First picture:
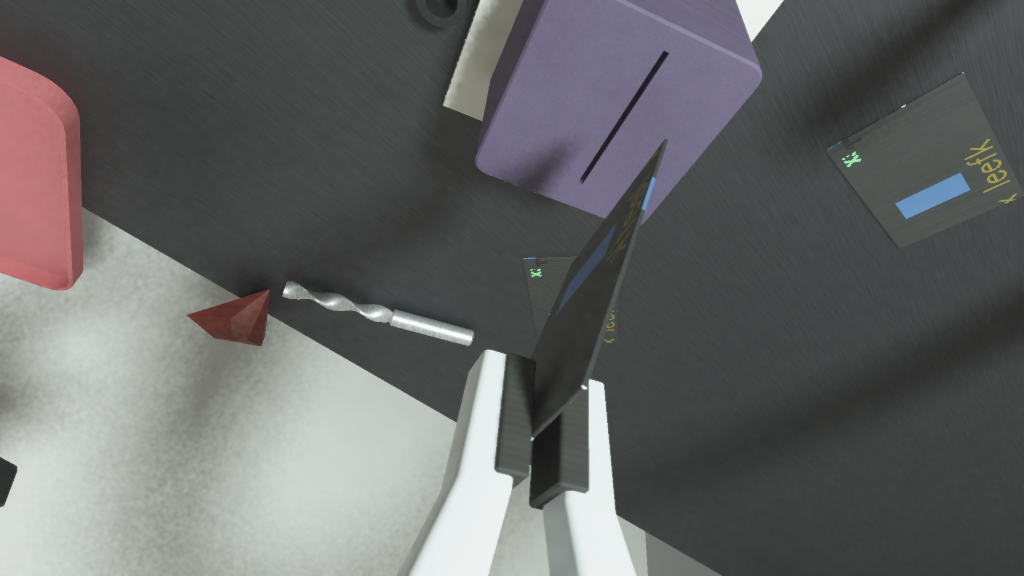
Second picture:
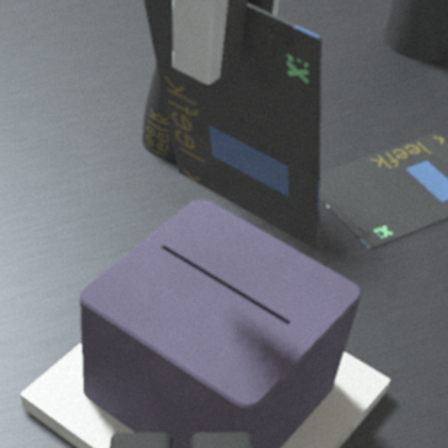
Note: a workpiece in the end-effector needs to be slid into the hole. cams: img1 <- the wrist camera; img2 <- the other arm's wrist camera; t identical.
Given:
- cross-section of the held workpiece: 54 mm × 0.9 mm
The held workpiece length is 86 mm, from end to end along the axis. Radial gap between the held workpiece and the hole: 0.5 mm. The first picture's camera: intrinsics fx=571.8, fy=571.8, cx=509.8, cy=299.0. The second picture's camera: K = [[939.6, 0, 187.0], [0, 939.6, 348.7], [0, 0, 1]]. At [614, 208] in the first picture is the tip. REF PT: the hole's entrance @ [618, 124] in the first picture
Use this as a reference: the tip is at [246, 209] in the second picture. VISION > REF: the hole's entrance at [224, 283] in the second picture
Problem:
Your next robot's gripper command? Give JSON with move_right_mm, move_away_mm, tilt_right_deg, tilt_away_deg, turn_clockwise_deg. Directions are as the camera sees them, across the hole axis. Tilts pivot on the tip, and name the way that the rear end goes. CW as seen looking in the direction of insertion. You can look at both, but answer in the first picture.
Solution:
{"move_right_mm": 2.7, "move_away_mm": -3.8, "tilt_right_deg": 14, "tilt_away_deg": 9, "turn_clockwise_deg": 0}
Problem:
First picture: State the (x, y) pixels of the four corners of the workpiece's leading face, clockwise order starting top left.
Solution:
[662, 142], [665, 143], [575, 262], [573, 261]
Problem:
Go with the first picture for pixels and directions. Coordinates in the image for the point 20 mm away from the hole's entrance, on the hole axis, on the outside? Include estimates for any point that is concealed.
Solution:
[620, 162]
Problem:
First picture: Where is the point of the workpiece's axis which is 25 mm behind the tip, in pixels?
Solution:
[594, 260]
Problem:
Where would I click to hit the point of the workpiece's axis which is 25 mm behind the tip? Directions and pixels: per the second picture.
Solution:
[241, 159]
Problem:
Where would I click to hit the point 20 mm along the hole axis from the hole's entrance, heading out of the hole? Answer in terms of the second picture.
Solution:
[229, 241]
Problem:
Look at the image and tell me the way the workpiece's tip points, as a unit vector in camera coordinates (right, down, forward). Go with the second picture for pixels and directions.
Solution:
[0.12, 0.46, 0.88]
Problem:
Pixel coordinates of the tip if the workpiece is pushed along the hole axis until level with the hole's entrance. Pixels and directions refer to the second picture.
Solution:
[234, 290]
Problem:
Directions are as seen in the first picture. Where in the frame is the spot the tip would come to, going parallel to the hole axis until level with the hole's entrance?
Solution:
[611, 135]
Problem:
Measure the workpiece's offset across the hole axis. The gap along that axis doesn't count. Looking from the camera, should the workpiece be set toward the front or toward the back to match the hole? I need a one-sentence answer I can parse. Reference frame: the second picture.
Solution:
It should be set toward the back.
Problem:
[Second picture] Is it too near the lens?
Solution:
Yes
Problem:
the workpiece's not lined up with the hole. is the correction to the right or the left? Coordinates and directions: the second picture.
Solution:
to the left
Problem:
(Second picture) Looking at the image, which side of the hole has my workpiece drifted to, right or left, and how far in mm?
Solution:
Right, 4 mm
